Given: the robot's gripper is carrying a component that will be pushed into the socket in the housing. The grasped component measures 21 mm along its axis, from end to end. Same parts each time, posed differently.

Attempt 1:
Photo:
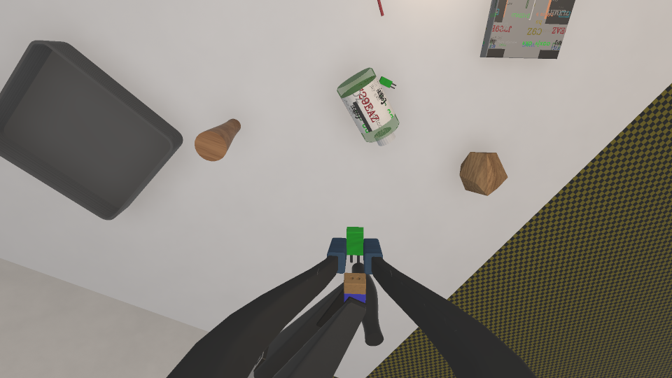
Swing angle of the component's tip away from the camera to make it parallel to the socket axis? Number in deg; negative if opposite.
0
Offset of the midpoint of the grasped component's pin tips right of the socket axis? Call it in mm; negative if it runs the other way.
0
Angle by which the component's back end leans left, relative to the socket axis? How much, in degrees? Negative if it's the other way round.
0
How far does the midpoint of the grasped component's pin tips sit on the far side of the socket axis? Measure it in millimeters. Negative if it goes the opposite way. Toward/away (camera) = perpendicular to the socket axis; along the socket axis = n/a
0
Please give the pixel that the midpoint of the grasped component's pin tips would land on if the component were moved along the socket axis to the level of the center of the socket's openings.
[354, 278]
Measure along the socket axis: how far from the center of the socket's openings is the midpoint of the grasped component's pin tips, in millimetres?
11 mm

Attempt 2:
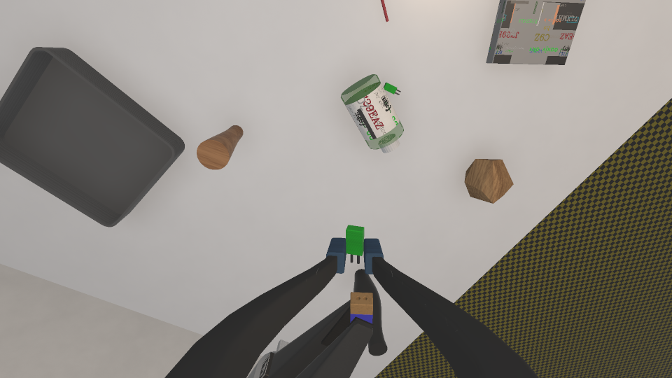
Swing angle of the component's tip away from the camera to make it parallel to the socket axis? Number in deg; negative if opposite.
4
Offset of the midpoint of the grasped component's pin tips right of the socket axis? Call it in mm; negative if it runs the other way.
-4
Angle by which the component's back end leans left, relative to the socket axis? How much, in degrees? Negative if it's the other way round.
0
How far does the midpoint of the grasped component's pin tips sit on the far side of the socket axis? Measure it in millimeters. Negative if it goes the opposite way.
8
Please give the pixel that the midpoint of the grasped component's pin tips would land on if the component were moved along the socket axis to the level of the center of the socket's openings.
[354, 286]
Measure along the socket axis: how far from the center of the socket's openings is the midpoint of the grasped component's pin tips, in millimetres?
17 mm

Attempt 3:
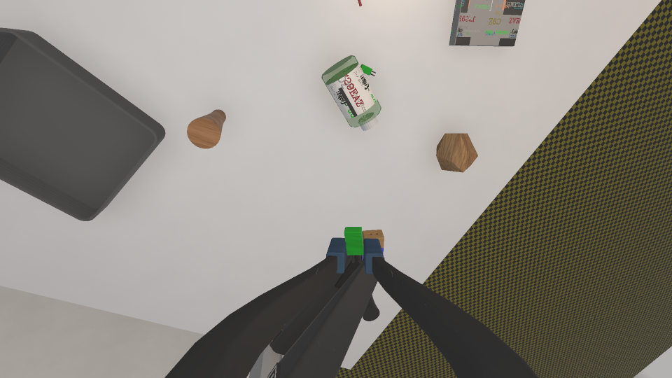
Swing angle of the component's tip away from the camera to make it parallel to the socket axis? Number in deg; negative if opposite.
0
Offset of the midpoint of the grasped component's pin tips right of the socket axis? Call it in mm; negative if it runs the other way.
-8
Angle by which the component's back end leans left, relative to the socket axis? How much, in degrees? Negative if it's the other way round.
6
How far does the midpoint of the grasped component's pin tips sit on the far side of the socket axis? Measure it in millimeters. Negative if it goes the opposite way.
-24
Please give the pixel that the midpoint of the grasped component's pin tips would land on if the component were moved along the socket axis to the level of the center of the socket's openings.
[356, 263]
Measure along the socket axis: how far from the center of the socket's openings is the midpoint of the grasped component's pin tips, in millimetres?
1 mm
